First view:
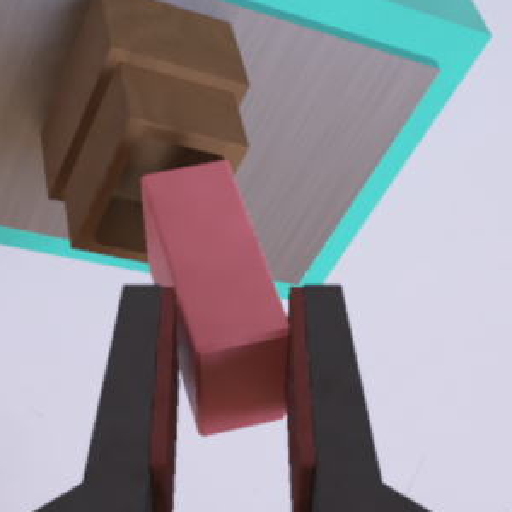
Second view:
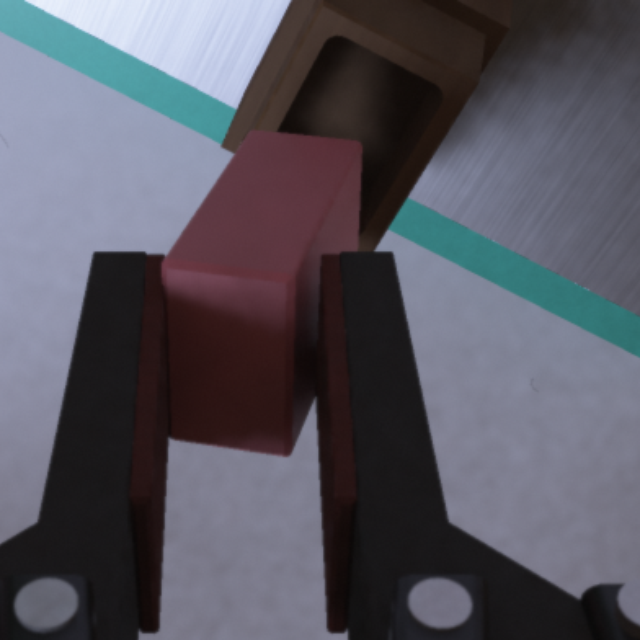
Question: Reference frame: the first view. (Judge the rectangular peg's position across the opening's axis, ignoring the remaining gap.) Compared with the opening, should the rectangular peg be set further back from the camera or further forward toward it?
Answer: Further back

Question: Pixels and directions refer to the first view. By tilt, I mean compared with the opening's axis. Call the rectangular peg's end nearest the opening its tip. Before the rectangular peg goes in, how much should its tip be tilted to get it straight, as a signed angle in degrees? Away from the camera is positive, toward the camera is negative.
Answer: +3.5°

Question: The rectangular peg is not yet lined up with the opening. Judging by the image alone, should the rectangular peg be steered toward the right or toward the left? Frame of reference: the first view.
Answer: Toward the left

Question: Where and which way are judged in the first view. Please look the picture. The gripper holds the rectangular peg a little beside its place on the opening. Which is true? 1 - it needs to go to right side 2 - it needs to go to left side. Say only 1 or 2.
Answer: 2

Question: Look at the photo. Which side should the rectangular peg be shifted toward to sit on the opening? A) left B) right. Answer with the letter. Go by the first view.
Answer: A

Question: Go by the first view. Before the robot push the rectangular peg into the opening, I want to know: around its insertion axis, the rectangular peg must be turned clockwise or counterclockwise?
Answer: Clockwise

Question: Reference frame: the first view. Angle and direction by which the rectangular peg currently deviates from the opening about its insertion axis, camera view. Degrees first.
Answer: 25.7° counterclockwise

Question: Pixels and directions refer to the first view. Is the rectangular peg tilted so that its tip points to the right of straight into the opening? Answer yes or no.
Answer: no

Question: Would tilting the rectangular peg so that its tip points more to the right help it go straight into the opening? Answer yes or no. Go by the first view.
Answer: yes
